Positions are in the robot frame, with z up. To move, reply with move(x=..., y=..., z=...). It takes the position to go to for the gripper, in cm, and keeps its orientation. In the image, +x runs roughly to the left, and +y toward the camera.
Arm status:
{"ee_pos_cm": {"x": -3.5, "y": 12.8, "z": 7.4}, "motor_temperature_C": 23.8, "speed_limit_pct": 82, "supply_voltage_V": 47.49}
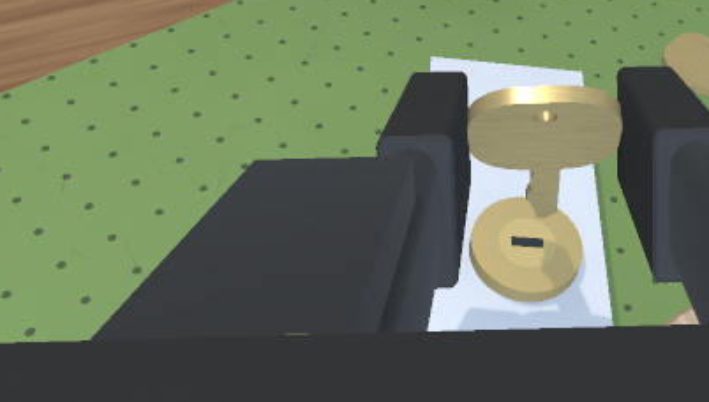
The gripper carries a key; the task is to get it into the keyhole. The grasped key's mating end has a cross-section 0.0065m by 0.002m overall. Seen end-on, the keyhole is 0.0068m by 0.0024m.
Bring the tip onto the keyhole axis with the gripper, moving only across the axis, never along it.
move(x=-3.4, y=13.0, z=7.4)
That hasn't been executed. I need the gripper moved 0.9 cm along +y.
move(x=-3.5, y=13.7, z=7.4)
